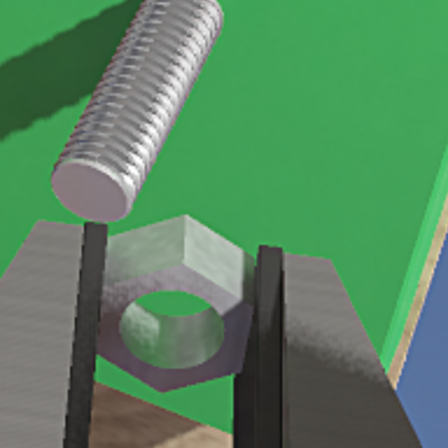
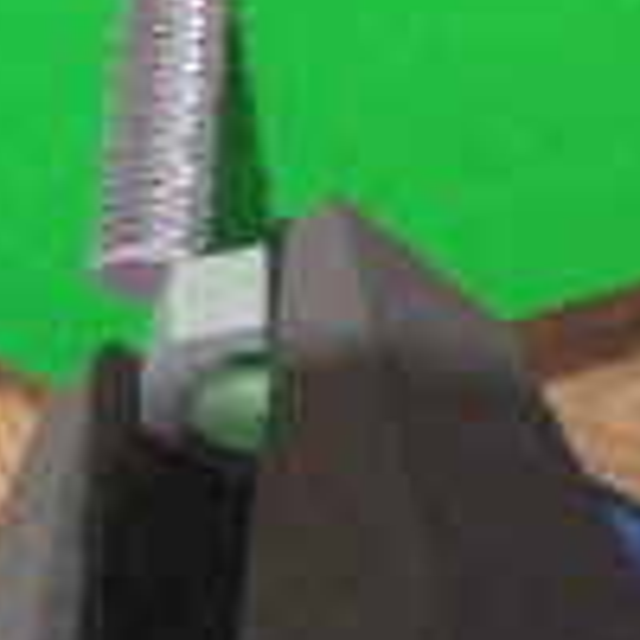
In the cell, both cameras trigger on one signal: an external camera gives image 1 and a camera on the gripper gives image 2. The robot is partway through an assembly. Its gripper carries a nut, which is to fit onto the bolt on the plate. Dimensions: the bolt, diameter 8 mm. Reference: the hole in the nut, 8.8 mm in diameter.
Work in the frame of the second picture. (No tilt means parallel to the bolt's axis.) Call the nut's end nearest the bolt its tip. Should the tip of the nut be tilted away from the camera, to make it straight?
No
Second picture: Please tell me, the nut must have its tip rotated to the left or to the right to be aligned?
To the right.
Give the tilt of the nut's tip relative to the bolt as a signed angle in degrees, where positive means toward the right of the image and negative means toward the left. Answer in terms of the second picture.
-3°
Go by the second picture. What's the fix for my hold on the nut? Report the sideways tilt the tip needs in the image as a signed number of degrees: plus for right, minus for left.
3°
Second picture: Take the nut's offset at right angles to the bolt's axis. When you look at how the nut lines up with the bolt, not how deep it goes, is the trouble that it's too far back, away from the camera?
No
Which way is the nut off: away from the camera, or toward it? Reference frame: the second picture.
toward
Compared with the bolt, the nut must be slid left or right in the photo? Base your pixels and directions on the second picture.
Left
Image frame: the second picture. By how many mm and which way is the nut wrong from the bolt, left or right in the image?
7.3 mm right
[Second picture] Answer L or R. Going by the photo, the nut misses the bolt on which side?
R
